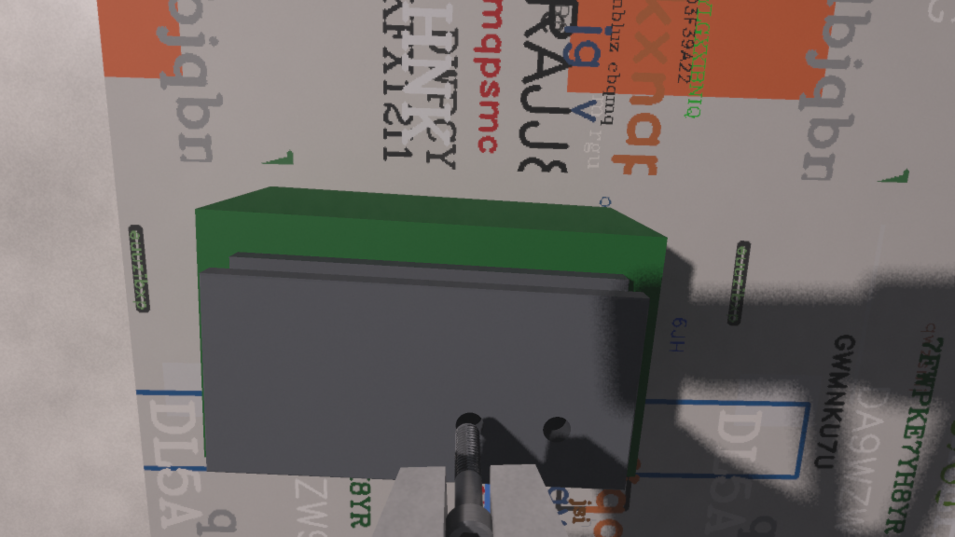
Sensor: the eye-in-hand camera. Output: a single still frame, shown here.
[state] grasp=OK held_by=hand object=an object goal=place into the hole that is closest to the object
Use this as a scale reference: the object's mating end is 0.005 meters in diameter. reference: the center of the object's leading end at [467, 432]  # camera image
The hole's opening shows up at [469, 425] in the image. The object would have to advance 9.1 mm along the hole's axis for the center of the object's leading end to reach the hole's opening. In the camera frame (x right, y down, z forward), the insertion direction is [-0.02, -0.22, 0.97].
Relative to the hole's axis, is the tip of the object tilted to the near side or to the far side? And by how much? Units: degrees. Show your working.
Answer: Tip at [467, 432]
20 mm back along its center line: [468, 505]
If it were straight, that would be at [468, 490]
The difference has a component of 15.9 px to the far side
At about 5.27 px/mm, that's 15.9 / 5.27 = 3.0 mm
Its back end leans asin(3.0 / 20) = 9° that way, so its tip points to the near side
=> near side, 9 degrees
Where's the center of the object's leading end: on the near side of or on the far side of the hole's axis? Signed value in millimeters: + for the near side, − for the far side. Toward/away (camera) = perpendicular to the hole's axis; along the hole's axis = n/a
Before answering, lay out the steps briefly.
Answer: Tip at [467, 432], hole at [469, 425]
Gap along the axis ≈ 9.1 mm
Pushed straight in, it lands at [467, 412]
Its miss has a component of 13.0 px to the near side
Scale that way ≈ 4.28 px/mm
Offset = 13.0 / 4.28 = 3.0 mm
=> 3.0
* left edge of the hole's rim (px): [455, 425]
